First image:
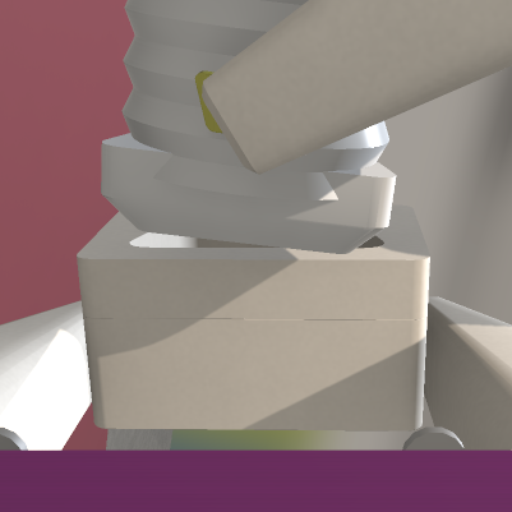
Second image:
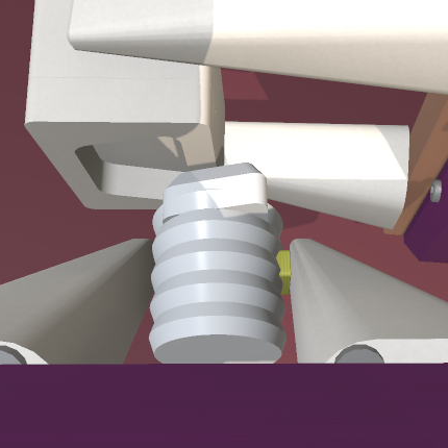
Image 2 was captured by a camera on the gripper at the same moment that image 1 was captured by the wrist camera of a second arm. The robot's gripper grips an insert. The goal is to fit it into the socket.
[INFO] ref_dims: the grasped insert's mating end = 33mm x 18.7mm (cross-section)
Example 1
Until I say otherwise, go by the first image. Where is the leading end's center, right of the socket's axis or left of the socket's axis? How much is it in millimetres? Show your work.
Leading end at (248, 226), socket at (261, 228)
Gap along the axis ≈ 4.3 mm
Pushed straight in, it lands at (249, 259)
Its miss has a component of 12.4 px left
Scale that way ≈ 7.5 px/mm
Offset = 12.4 / 7.5 = 1.7 mm
Answer: Left, 1.7 mm
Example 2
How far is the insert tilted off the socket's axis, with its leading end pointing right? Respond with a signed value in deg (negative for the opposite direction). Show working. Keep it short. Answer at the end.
Leading end at (248, 226)
20 mm back along its center line: (262, 58)
If it were straight, that would be at (243, 56)
The difference has a component of 19.4 px right
At about 8.72 px/mm, that's 19.4 / 8.72 = 2.2 mm
Its tail end leans asin(2.2 / 20) = 6° that way, so its leading end points left
Answer: -6
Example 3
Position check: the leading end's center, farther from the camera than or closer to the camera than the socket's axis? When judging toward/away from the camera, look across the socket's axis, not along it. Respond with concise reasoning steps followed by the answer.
The first image: leading end at (248, 226), socket at (261, 228)
The second image: leading end at (218, 194), socket at (138, 172)
Let g be the gap along the axis, d the offset away from the first image's camera, and s the offset to the right in the first image
s ≈ -1.6 mm
In the first image it looks 0.3 mm out along the axis: 0.97 g + 0.25 d = 0.3
In the second image it looks 15.5 mm across the axis (right is positive): -0.96 d - 0.27 s = 15.5
Solving: g = 4.4 mm, d = -15.7 mm
Answer: Closer
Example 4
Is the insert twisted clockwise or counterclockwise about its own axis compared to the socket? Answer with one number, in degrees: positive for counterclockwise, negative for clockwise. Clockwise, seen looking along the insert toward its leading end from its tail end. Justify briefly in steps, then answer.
Across its leading end, its midline runs from (147, 214) to (348, 237)
Matched to the socket, that would run from (147, 214) to (348, 237)
So it's rolled about 0°
Answer: 0
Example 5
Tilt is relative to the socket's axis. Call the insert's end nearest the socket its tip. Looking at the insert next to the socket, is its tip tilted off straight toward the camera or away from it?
Its tip is tilted off away from the camera.
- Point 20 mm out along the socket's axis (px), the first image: (257, 82)
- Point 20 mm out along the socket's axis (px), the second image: (133, 271)
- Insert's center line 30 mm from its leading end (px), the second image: (218, 343)
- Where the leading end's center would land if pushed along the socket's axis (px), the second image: (218, 173)
